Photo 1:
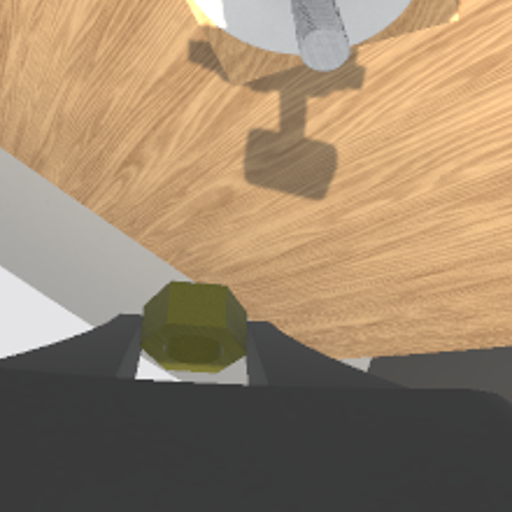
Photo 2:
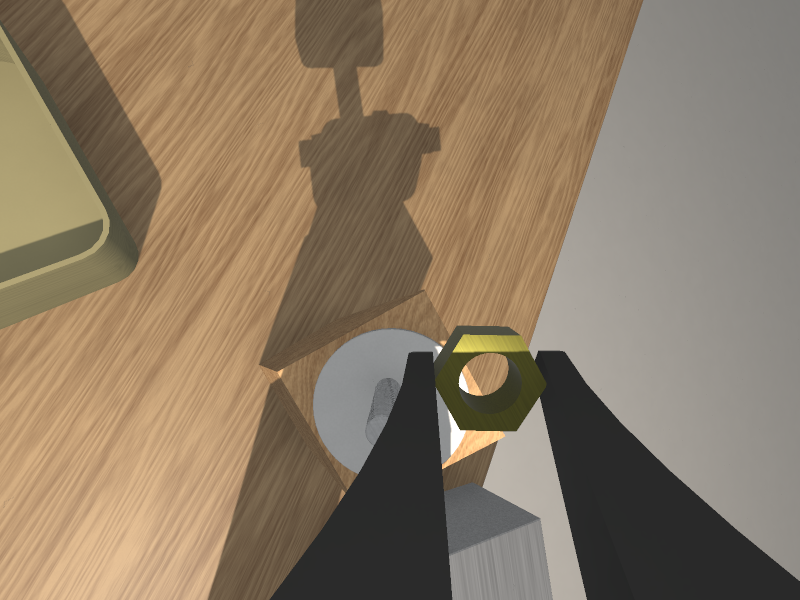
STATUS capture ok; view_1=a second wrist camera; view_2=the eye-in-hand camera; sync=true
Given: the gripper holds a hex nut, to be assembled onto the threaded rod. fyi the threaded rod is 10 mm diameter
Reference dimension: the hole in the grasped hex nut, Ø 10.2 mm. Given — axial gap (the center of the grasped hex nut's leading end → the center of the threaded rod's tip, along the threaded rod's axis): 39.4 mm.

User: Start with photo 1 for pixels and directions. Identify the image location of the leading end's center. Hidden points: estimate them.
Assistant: (196, 308)
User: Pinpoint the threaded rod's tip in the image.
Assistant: (325, 51)
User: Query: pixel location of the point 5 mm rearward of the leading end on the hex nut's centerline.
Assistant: (194, 332)
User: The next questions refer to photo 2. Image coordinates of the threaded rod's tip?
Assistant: (381, 432)
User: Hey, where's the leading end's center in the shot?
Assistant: (480, 368)
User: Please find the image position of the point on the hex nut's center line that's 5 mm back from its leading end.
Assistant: (485, 377)
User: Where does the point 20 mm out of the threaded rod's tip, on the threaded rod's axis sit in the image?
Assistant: (376, 468)
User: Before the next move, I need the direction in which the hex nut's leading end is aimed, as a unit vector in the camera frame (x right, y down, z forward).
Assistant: [0.01, -0.11, 0.99]
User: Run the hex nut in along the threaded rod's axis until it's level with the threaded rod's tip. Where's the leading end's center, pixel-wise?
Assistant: (455, 329)
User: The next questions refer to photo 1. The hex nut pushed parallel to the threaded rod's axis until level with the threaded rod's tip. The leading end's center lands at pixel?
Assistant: (205, 158)
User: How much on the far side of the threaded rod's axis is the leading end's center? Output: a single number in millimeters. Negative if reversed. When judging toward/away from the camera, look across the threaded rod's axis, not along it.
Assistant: 26
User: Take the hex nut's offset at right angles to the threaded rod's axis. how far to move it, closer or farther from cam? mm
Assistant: closer, 26 mm
